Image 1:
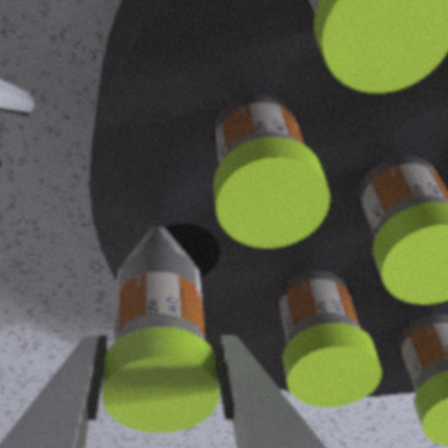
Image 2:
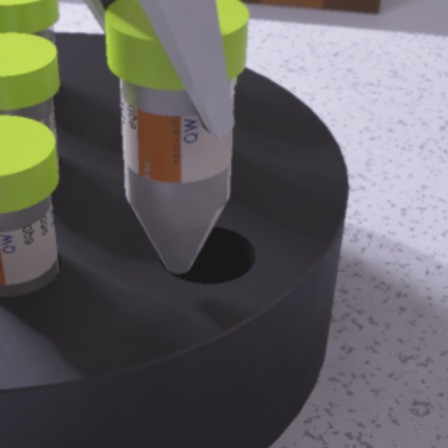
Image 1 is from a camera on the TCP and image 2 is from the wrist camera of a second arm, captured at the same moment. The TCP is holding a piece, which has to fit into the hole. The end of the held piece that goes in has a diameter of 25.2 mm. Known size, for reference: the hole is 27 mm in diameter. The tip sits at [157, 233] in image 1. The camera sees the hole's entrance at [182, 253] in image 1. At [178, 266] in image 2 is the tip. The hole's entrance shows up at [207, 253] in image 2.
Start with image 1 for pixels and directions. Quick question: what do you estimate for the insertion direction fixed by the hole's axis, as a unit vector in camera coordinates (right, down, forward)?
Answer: [0.00, -0.58, 0.81]
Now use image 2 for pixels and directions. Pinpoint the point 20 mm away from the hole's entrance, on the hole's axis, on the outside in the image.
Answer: [208, 192]
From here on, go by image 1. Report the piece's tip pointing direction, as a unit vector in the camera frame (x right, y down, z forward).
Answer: [0.00, -0.58, 0.81]
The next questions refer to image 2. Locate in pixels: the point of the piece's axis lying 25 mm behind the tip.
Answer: [177, 182]
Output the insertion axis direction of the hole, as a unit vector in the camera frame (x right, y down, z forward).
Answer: [0.00, 0.77, 0.64]
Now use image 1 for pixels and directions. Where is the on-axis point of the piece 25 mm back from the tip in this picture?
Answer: [158, 286]
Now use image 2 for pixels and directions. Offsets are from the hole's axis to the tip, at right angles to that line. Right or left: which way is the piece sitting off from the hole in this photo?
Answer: left
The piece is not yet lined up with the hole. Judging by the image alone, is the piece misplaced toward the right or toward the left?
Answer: Toward the left
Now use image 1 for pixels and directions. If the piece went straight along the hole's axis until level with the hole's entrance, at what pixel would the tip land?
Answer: [157, 221]
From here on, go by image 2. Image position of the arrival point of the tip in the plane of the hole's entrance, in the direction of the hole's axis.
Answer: [178, 287]
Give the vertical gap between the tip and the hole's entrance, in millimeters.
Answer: 7 mm
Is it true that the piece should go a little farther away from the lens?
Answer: Yes
